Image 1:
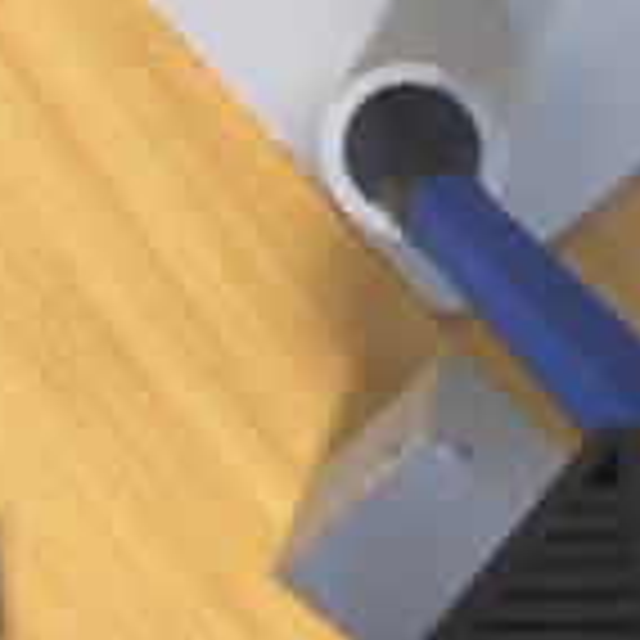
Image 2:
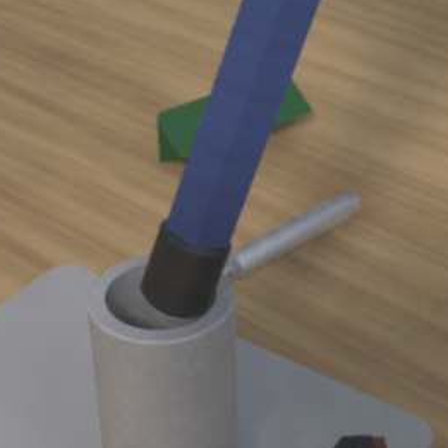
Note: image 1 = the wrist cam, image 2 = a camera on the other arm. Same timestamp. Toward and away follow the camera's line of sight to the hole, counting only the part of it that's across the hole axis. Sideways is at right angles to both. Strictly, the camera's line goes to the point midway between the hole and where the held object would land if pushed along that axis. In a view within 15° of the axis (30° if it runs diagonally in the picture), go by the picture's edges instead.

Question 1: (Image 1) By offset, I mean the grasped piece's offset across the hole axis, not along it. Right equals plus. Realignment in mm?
-2.4 mm
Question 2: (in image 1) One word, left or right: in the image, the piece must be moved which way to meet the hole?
left
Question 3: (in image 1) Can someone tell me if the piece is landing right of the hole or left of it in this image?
It's landing right of it.
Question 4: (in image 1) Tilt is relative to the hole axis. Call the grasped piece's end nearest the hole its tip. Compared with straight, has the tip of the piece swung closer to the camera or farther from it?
farther
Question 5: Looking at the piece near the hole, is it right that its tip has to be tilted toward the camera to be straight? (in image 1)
Yes
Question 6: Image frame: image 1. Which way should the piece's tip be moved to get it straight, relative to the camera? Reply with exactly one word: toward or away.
toward
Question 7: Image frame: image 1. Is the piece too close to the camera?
No.
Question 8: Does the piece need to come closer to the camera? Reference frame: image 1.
Yes.
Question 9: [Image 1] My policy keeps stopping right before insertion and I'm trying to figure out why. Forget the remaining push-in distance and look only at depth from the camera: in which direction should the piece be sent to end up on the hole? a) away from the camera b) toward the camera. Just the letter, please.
b
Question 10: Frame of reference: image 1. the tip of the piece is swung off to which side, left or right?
left
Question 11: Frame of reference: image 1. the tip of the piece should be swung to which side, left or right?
right
